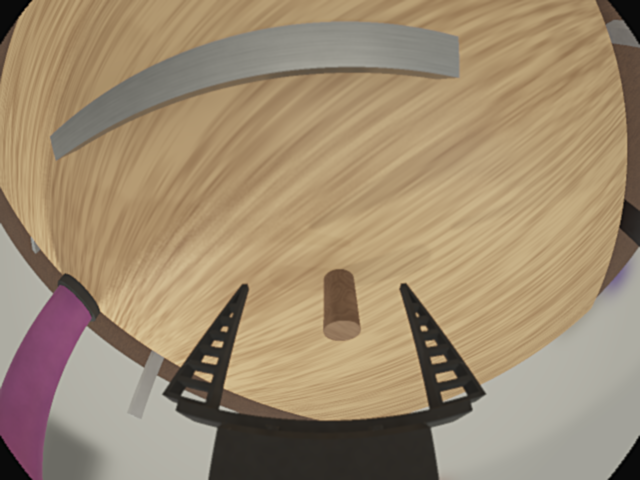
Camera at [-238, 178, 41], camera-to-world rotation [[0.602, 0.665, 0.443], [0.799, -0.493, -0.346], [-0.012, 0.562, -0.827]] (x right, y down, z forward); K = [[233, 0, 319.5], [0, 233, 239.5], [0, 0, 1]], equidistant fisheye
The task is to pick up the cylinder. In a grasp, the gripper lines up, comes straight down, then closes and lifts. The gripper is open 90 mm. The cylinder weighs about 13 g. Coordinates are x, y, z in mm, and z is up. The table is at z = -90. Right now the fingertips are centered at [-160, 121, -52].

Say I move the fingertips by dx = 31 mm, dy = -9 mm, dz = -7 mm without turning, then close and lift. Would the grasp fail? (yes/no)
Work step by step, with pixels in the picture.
Open fingertips: [275, 310] and [402, 308]
Their height above the table: 30 mm
Way in: clear.
The fingers overlap it by 17 mm from their tips.
Width at the pads: 23 mm
Once gripped, the pads press on it head-on.
Weight: about 13 g
Center of mass: [340, 303], 0 mm horizontally from the middle of where it's gripped
The pads can hold that.
Answer: no
